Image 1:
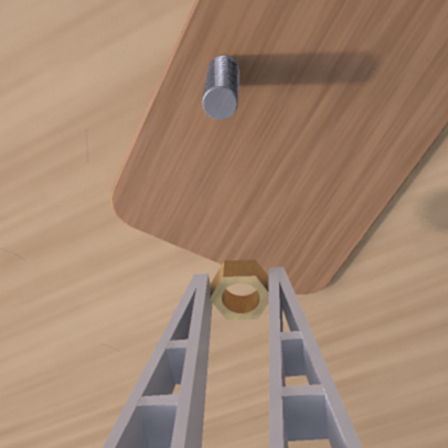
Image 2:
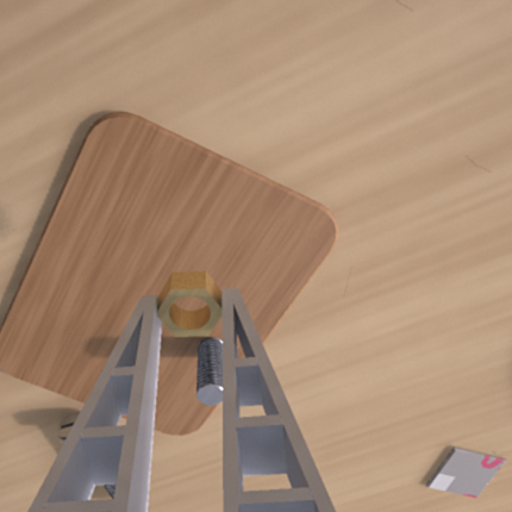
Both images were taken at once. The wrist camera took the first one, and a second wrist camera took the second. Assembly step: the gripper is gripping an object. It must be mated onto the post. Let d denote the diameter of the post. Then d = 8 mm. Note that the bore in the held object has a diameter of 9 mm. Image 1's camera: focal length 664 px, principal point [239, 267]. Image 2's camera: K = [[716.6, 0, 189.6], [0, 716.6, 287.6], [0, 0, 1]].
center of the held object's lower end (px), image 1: [241, 281]
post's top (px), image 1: [219, 104]
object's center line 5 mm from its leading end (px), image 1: [240, 293]
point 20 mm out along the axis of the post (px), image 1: [214, 144]
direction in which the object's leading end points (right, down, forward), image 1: [0.03, -0.58, 0.81]
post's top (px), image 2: [210, 395]
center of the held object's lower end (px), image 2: [190, 294]
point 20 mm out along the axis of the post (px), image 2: [210, 452]
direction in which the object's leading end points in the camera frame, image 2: [0.03, -0.58, 0.81]
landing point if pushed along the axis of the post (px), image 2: [192, 268]
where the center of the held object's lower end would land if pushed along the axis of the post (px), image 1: [242, 255]
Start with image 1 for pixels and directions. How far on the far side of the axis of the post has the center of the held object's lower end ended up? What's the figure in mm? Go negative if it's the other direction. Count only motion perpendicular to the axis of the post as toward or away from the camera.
40.0
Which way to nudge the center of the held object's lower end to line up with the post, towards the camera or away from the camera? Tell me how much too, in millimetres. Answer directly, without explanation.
towards, 40.0 mm
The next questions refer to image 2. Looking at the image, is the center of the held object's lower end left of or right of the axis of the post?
left
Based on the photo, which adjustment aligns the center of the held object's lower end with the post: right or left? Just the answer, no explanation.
right
